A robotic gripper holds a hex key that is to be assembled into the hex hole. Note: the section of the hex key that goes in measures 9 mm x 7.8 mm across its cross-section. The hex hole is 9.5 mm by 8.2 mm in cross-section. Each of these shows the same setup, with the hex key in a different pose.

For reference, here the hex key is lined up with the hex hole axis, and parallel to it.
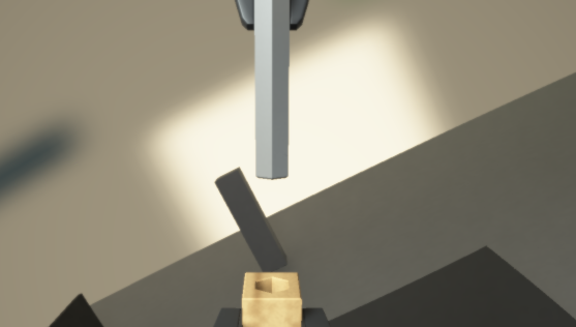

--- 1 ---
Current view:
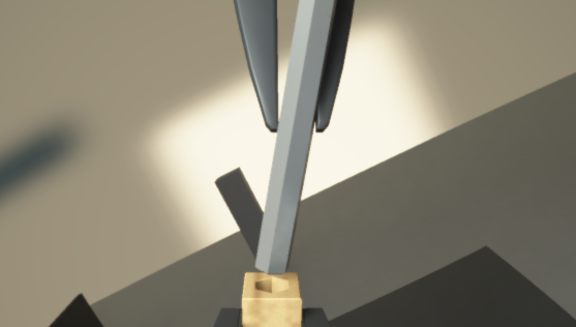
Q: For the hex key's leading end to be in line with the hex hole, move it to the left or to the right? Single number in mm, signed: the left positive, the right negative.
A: -0.1
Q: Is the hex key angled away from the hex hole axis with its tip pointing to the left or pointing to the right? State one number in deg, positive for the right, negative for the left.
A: -9
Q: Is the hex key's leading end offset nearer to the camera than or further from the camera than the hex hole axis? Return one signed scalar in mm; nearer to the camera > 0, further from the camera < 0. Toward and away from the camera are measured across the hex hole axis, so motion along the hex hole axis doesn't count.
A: +0.1
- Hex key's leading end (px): (271, 269)
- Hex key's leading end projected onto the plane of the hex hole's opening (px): (271, 284)

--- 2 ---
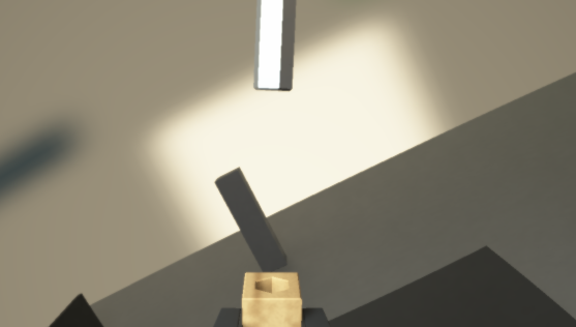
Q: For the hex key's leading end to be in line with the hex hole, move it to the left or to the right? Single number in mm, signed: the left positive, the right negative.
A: +0.2
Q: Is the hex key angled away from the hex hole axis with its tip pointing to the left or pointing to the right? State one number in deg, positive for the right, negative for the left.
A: -2
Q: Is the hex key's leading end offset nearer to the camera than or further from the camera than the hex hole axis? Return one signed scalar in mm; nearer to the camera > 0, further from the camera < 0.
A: +3.8
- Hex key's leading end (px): (272, 90)
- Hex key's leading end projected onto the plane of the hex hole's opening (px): (272, 291)

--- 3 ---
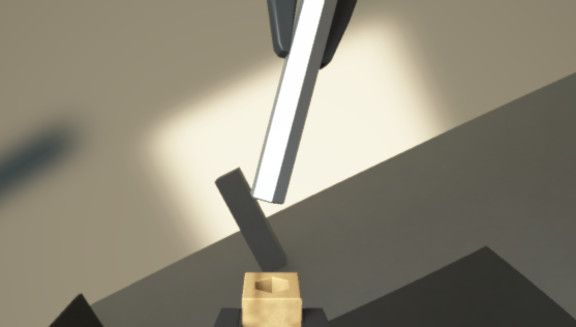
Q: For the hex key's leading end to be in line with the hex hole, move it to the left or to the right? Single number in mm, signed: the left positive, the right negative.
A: -1.3
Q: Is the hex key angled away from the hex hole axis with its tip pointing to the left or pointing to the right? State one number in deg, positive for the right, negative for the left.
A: -14
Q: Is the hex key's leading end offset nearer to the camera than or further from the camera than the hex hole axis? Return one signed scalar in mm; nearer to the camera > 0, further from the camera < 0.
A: -0.4
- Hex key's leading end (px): (266, 200)
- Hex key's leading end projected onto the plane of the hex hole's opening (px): (266, 284)

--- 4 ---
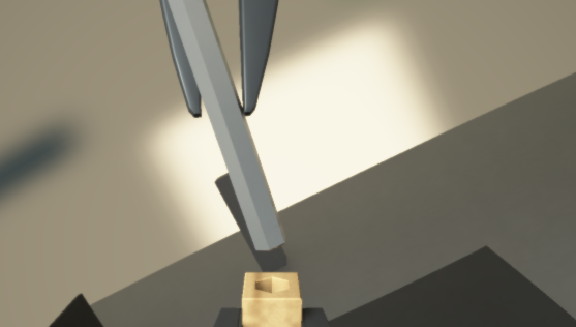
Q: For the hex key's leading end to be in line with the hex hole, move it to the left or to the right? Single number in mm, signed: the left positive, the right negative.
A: -0.1
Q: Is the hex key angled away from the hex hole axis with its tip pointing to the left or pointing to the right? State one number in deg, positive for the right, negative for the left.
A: +18
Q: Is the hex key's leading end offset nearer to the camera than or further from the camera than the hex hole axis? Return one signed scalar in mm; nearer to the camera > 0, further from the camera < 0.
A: -4.5
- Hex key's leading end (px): (271, 244)
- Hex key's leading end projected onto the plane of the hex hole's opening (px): (271, 277)

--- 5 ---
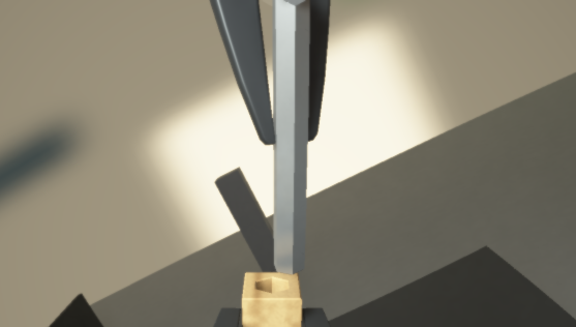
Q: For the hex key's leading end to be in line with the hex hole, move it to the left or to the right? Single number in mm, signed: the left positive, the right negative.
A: +4.6
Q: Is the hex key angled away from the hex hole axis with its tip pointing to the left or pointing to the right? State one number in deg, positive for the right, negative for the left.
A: 0
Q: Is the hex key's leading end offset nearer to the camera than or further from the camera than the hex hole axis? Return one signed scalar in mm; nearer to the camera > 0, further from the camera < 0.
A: -9.6
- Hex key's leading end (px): (289, 267)
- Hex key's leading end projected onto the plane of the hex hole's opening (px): (289, 269)

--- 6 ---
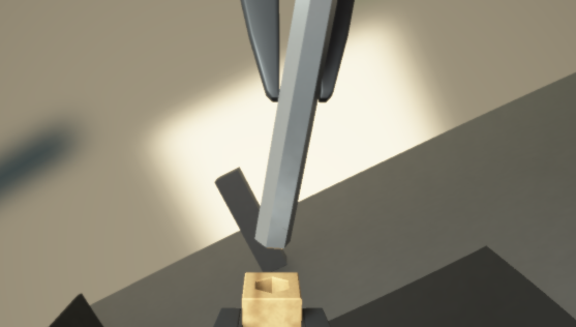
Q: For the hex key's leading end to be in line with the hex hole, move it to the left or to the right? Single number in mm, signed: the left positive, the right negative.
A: +0.1
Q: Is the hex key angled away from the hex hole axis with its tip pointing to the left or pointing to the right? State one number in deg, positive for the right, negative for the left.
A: -9
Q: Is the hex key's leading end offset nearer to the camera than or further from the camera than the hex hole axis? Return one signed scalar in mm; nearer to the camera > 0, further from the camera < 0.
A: +1.4
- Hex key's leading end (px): (272, 242)
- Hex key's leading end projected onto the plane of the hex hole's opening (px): (272, 286)

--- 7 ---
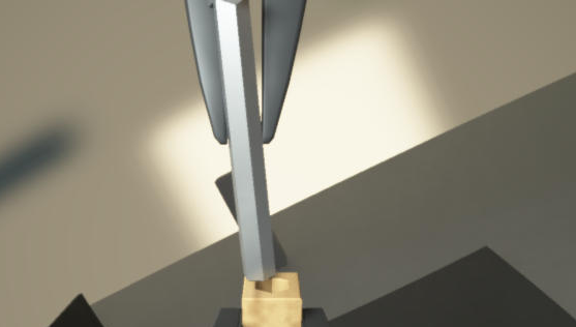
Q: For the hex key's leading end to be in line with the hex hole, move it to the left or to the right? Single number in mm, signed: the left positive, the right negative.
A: -3.2
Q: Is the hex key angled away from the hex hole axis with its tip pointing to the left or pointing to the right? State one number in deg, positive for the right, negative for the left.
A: +5
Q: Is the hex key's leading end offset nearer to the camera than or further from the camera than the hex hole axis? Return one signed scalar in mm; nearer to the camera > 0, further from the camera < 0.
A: -4.3
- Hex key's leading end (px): (259, 276)
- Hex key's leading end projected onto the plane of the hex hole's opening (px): (259, 277)
